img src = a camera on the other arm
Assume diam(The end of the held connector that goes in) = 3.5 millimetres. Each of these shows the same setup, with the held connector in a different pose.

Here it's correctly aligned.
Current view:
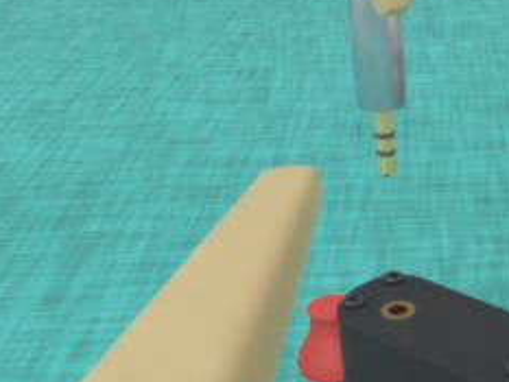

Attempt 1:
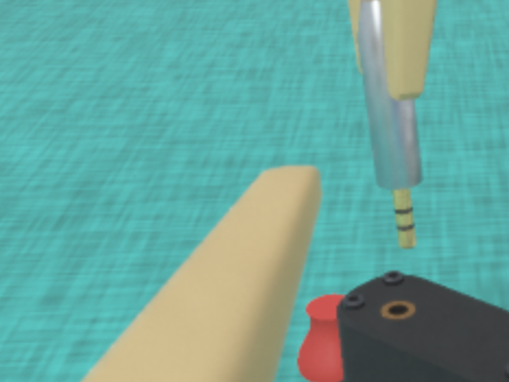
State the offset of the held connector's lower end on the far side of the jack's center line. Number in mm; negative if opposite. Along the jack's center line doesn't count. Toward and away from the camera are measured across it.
+4
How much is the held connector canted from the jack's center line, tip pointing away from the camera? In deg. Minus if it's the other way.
-4
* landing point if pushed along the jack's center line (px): (411, 298)
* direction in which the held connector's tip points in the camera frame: [0.07, 0.92, 0.39]
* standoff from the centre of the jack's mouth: 12 mm

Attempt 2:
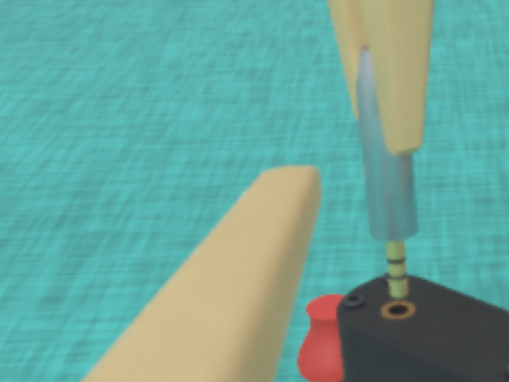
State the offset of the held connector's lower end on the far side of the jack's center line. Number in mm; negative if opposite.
-6
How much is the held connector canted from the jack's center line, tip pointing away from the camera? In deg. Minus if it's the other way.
-1
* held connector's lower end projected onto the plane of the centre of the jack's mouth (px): (401, 325)
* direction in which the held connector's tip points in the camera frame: [0.02, 0.90, 0.44]
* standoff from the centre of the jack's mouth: 7 mm

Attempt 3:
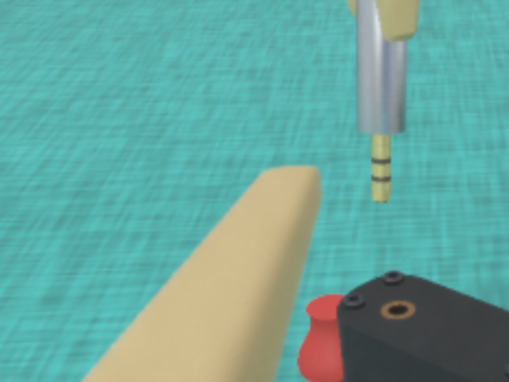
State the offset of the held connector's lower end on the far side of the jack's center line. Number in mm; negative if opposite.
-1
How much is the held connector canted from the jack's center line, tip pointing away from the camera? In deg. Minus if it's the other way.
-8
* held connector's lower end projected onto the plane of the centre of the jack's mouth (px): (390, 312)
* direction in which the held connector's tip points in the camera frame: [-0.05, 0.95, 0.31]
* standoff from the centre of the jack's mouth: 25 mm

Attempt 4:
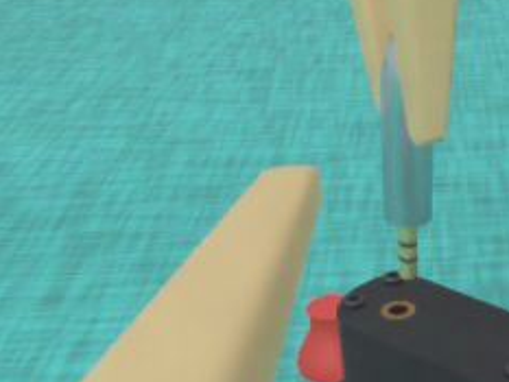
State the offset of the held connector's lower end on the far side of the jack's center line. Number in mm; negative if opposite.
-4
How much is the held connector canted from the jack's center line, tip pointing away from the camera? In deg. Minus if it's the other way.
+6
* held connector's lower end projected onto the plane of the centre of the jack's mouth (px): (411, 320)
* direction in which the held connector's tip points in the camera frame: [-0.05, 0.84, 0.54]
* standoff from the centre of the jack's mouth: 10 mm
